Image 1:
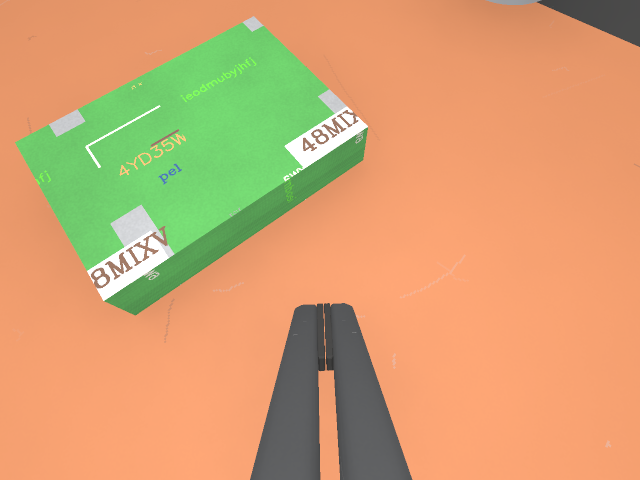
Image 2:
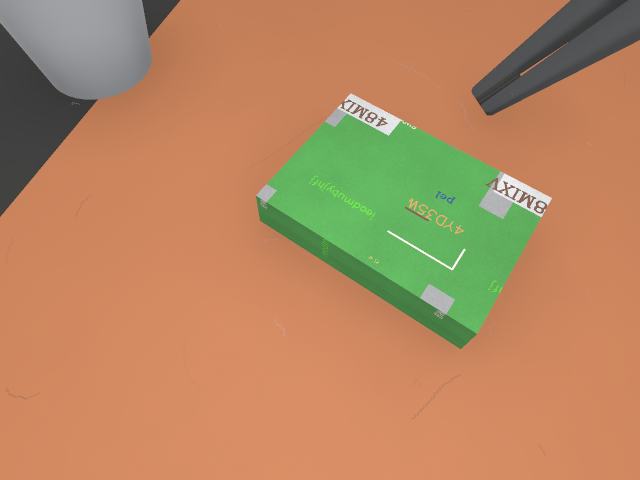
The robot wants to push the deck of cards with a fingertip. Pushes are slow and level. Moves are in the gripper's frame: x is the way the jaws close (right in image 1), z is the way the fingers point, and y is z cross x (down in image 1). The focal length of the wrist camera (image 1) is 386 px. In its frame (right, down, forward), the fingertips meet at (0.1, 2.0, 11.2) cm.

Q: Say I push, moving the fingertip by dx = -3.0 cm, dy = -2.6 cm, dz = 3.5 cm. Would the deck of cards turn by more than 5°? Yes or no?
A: No
